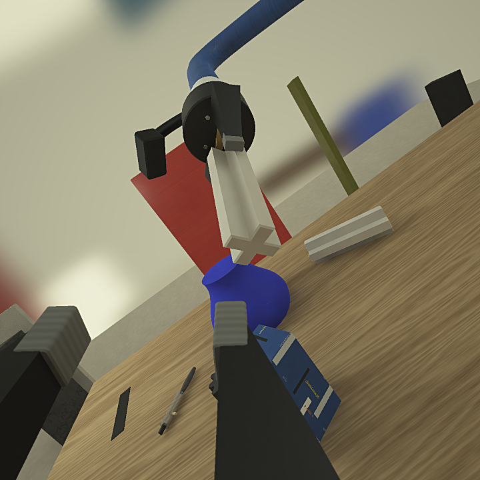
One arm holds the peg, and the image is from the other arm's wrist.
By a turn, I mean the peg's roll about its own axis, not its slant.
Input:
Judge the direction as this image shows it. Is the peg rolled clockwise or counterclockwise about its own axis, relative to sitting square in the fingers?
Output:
clockwise

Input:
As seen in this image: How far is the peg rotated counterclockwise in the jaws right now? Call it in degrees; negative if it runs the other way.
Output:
-17
